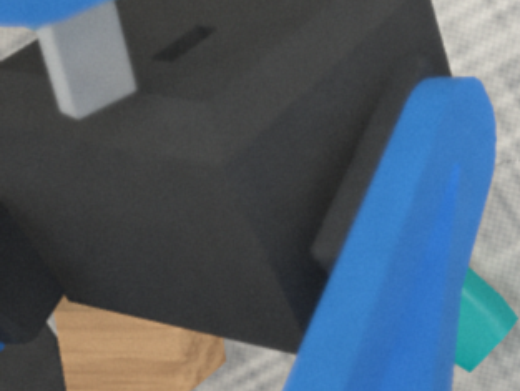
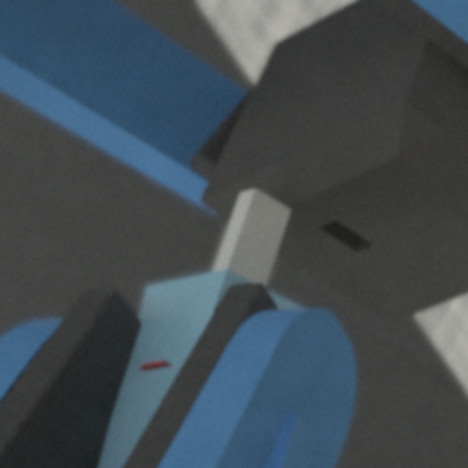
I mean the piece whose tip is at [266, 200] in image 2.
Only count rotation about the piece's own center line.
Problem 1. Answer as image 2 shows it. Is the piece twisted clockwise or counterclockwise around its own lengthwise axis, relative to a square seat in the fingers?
Counterclockwise
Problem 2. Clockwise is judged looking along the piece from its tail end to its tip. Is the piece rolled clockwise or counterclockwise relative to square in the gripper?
Counterclockwise
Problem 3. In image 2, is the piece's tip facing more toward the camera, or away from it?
Away
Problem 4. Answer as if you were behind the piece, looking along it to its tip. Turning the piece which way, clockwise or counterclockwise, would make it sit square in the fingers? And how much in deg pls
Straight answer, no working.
17° clockwise
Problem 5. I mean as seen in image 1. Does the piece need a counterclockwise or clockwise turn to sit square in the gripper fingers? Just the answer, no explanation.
Clockwise
